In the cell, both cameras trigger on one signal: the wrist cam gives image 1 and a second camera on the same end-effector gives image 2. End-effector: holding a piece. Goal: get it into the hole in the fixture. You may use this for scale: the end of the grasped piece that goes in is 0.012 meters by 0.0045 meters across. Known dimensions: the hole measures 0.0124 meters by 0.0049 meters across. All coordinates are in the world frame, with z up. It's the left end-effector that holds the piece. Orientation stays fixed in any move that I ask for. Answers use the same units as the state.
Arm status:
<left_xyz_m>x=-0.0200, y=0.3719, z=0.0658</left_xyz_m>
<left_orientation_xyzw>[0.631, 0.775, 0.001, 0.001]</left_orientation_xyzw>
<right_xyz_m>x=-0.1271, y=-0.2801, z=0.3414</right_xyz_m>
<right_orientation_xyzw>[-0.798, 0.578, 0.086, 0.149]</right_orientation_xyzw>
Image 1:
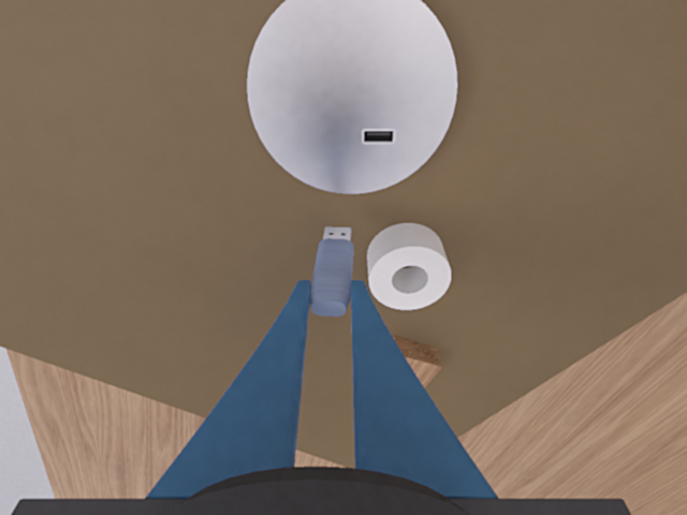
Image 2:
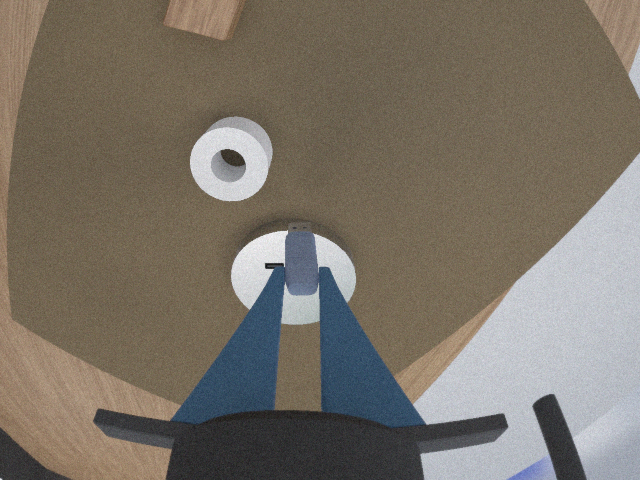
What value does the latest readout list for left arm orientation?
[0.631, 0.775, 0.001, 0.001]
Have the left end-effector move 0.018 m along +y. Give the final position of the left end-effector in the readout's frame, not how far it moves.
x=-0.0200, y=0.3899, z=0.0658
